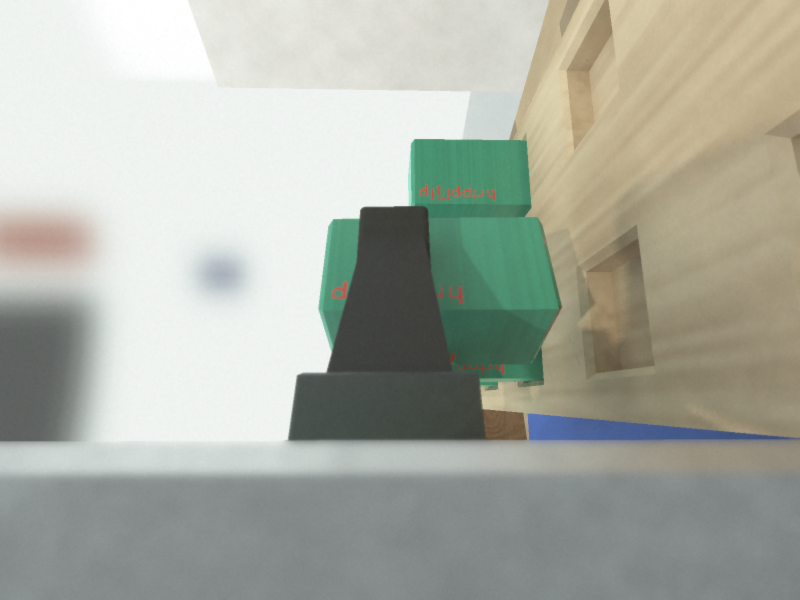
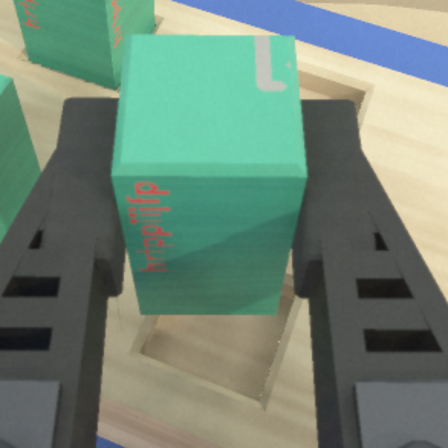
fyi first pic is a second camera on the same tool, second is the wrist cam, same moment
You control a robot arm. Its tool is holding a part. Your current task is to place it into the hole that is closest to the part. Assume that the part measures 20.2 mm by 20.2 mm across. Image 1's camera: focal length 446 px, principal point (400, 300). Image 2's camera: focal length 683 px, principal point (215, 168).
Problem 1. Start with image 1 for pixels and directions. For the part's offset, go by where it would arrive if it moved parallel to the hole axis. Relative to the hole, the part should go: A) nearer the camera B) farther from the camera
A
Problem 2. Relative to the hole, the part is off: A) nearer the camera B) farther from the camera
B
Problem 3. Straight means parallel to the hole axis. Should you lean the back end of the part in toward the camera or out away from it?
toward
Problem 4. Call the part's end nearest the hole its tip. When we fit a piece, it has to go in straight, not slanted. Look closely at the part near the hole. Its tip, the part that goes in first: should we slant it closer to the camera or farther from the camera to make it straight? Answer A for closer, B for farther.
B
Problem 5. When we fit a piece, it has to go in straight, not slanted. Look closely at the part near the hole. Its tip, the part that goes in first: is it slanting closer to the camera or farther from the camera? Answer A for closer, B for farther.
A
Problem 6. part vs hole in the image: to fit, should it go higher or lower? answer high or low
low
